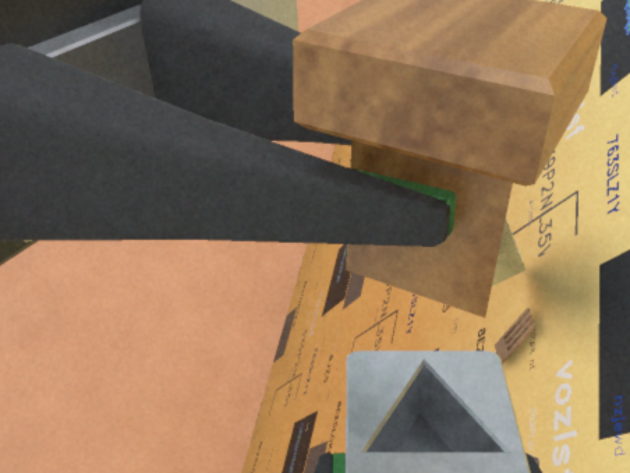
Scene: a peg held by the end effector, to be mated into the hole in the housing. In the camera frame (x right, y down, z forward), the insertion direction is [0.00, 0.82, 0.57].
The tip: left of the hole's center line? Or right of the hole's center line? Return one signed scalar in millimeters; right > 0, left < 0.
-2.4
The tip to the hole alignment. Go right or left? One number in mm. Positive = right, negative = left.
2.4
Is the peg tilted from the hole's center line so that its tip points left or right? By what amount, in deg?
2 degrees left
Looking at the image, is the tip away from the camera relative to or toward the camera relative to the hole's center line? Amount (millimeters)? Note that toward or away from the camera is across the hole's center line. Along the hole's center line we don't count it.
2.9 mm away
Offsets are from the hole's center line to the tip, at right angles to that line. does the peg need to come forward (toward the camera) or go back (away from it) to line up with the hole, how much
forward, 2.9 mm
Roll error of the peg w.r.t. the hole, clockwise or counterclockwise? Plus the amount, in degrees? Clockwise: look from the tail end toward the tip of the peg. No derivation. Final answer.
27 degrees clockwise
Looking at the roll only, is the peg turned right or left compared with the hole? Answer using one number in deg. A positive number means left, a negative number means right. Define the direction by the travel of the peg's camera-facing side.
27
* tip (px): (428, 270)
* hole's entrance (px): (431, 418)
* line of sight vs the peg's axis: 53 degrees
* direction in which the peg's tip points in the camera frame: [-0.04, 0.82, 0.57]
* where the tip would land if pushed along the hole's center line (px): (417, 401)
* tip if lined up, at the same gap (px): (445, 285)
